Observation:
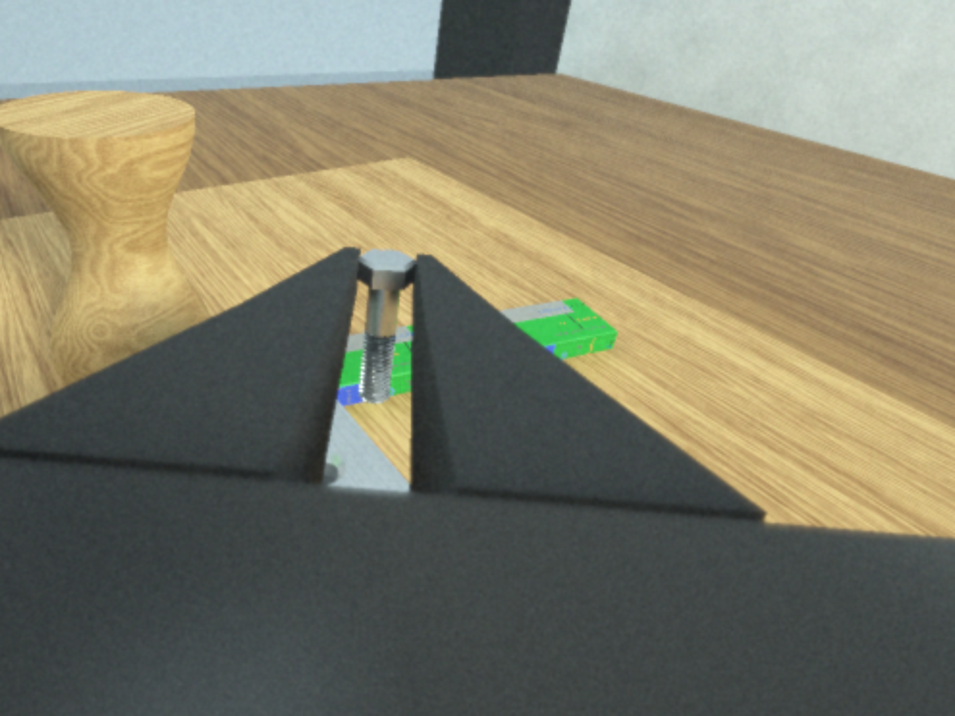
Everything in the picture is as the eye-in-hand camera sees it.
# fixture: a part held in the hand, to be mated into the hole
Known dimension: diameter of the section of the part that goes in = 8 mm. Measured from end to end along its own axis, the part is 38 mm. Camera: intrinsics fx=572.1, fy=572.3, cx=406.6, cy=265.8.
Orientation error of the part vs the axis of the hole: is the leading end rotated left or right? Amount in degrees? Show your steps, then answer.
Leading end at (374, 395)
30 mm back along its center line: (384, 287)
If it were straight, that would be at (377, 291)
The difference has a component of 7.8 px right
At about 4.24 px/mm, that's 7.8 / 4.24 = 1.8 mm
Its tail end leans asin(1.8 / 30) = 3° that way, so its leading end points left
=> left, 3°
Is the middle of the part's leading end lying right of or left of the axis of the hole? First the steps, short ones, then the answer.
Leading end at (374, 395), hole at (323, 468)
Gap along the axis ≈ 21.6 mm
Pushed straight in, it lands at (372, 460)
Its miss has a component of 48.8 px right
Scale that way ≈ 3.75 px/mm
Offset = 48.8 / 3.75 = 13.0 mm
=> right
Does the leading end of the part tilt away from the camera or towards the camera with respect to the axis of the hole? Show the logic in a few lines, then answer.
If it were straight, the part would be seen about 52° from end-on
It's seen about 57° from end-on
Its tail end leans 57 - 52 = 5° away from the camera, so its leading end points towards the camera
=> towards
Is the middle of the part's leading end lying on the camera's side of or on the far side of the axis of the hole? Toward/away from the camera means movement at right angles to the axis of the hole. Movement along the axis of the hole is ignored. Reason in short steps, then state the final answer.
Leading end at (374, 395), hole at (323, 468)
Gap along the axis ≈ 21.6 mm
Pushed straight in, it lands at (372, 460)
Its miss has a component of 6.9 px away from the camera
Scale that way ≈ 2.74 px/mm
Offset = 6.9 / 2.74 = 2.5 mm
=> far side
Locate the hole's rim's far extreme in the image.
(323, 457)
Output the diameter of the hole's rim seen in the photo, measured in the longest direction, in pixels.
32 px
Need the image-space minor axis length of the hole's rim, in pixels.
23 px
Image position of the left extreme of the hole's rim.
(307, 469)
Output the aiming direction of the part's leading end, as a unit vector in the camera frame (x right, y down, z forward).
[-0.10, 0.93, 0.35]
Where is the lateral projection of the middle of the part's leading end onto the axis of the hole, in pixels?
(322, 402)
